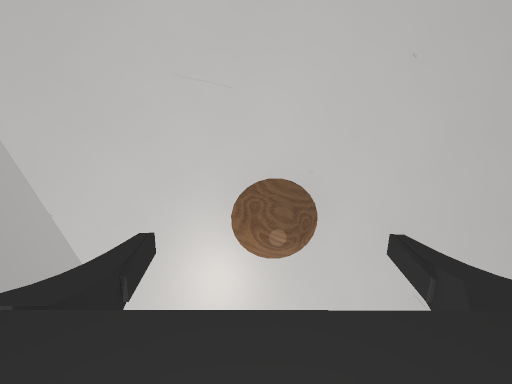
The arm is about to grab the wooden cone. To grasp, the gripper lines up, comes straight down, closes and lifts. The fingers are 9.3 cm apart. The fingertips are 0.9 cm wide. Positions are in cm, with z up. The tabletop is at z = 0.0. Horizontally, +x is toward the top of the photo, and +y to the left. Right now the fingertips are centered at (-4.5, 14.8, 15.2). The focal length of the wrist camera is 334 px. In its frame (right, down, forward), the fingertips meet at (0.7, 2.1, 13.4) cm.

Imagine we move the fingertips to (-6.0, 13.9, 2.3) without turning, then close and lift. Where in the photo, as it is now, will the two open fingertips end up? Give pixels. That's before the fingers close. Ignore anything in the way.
(213, 187) and (331, 188)

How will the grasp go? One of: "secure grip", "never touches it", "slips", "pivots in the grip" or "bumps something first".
never touches it

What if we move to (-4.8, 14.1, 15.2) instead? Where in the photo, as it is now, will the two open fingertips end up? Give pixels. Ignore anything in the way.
(173, 249) and (403, 250)

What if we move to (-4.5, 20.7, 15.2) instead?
(3, 243) and (240, 245)

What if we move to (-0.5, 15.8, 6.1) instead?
(172, 119) and (321, 121)

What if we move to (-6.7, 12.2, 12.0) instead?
(226, 253) and (406, 254)

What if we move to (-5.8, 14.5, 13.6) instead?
(174, 251) and (376, 252)

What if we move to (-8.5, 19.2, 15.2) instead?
(60, 328) and (276, 328)

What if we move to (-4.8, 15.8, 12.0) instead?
(152, 219) and (340, 220)

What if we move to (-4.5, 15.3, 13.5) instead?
(153, 225) and (360, 226)
